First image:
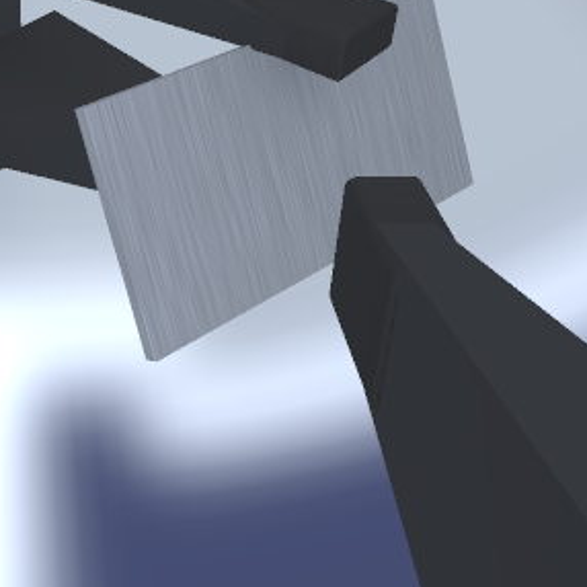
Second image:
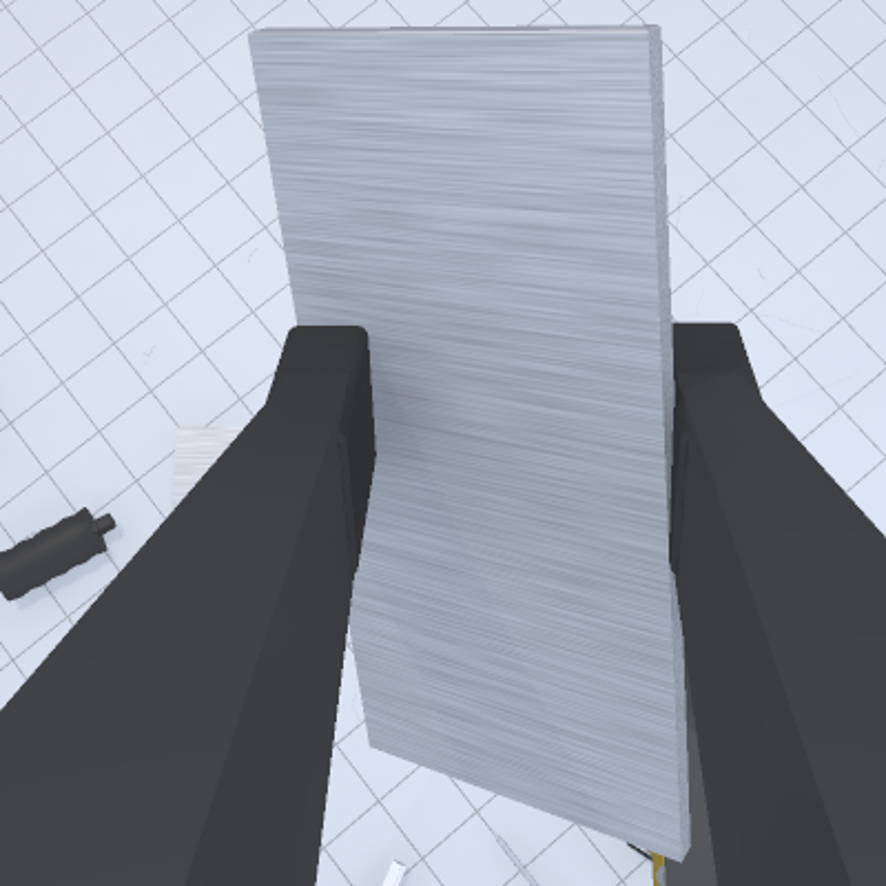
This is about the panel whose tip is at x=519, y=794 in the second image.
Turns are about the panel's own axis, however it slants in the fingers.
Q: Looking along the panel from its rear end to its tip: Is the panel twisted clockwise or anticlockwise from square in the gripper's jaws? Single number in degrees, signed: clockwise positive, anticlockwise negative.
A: +30
